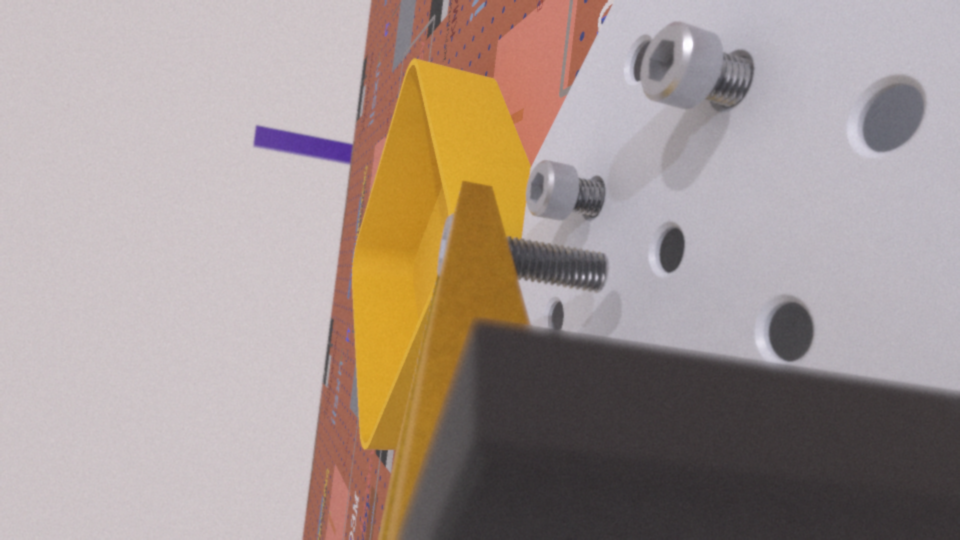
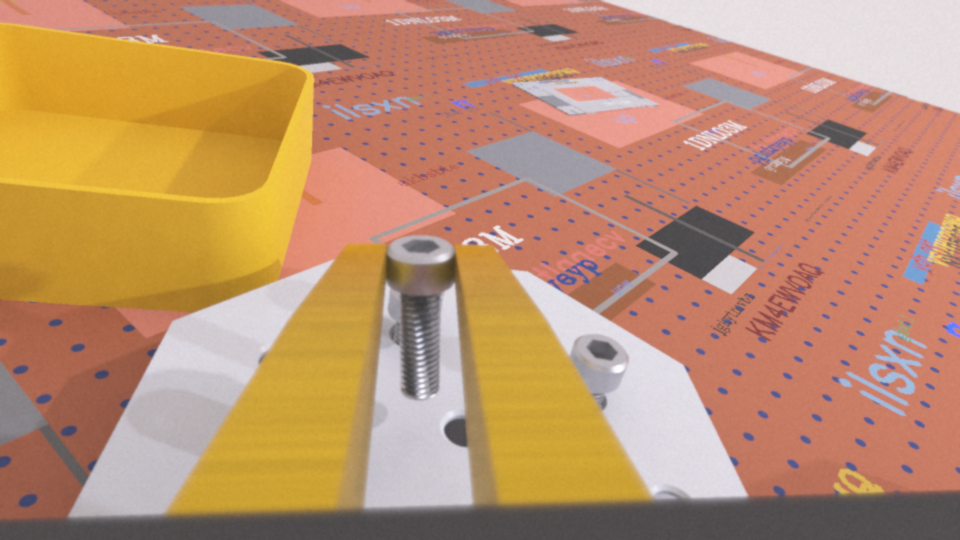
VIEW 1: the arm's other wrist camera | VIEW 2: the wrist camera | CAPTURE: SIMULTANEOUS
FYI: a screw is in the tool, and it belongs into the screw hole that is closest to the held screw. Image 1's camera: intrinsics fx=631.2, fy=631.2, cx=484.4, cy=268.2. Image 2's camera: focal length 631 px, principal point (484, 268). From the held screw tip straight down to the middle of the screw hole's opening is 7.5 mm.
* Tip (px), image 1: (601, 272)
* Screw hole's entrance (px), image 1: (666, 249)
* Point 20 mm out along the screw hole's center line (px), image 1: (570, 233)
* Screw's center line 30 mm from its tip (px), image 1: (447, 246)
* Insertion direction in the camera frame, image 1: [0.92, 0.12, 0.37]
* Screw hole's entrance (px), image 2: (465, 427)
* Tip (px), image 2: (419, 389)
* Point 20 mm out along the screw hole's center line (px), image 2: (482, 354)
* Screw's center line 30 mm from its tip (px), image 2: (420, 250)
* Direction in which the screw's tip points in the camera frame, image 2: [-0.05, 0.91, 0.41]
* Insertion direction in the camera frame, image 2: [-0.18, 0.83, 0.54]
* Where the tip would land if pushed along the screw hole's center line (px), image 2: (415, 415)
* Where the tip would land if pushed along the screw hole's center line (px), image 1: (633, 277)
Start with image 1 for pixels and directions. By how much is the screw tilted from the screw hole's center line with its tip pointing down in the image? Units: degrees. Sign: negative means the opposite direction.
1
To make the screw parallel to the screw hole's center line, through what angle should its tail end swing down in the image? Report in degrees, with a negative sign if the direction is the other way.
1
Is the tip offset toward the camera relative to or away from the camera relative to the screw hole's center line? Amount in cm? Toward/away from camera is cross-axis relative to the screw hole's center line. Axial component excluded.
Away, 0.8 cm
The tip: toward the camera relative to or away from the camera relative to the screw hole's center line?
Away
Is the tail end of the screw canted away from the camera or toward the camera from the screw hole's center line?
Away
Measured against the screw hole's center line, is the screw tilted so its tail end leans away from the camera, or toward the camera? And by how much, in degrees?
Away, 12°
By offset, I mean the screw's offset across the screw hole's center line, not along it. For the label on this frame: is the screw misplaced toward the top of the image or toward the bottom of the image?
Bottom
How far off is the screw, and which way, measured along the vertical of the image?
6 mm toward the bottom
